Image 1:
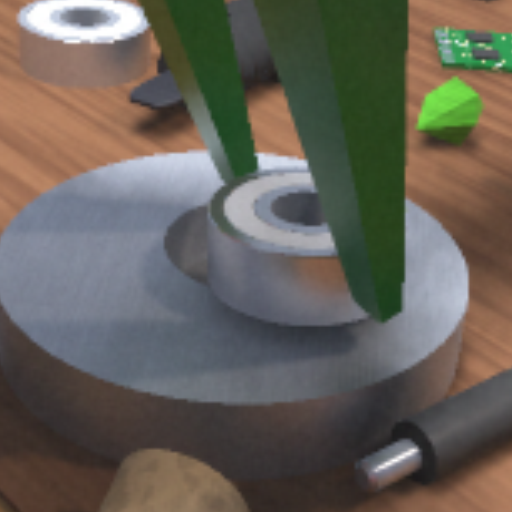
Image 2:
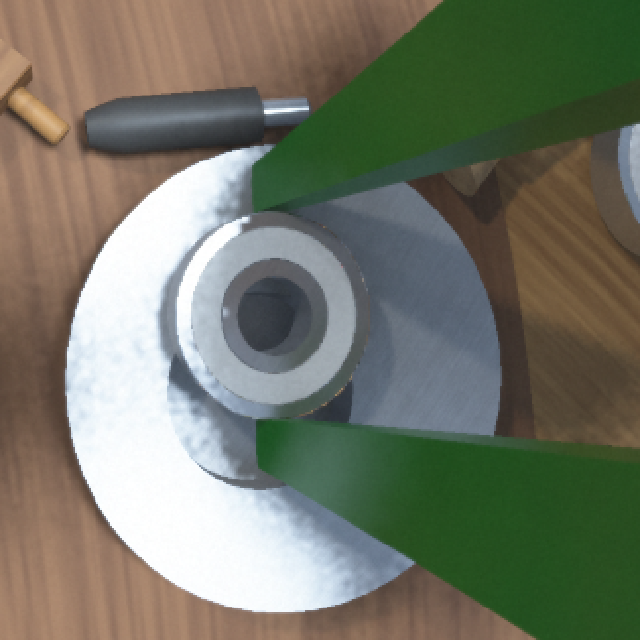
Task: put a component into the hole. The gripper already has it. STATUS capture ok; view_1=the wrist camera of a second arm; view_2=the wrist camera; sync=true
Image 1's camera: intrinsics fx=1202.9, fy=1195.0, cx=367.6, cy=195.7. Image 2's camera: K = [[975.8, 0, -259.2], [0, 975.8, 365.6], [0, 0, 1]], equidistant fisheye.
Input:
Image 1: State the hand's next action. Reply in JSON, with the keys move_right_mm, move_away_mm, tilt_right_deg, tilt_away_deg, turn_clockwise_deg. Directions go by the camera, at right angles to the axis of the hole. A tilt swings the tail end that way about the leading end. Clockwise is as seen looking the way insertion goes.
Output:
{"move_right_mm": -8.6, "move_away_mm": 11.3, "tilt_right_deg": 2, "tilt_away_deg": -2, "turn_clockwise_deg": 0}

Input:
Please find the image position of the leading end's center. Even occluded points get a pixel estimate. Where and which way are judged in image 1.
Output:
(304, 274)

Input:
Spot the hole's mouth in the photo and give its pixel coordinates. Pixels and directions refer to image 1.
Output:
(260, 243)

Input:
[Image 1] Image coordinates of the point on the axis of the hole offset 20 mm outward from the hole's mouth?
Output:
(267, 150)

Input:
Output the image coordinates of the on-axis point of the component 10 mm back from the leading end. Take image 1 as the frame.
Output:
(307, 225)

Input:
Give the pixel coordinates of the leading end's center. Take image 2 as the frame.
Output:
(260, 313)

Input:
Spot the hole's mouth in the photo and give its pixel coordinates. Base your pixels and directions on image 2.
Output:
(262, 391)

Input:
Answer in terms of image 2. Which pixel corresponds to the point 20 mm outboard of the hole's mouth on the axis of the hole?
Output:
(284, 399)

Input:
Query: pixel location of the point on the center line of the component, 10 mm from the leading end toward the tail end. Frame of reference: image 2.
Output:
(271, 315)

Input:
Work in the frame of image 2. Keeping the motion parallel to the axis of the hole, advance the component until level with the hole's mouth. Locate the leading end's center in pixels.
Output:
(259, 313)

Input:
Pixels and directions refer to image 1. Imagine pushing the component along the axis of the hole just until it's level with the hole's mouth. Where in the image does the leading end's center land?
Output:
(304, 279)
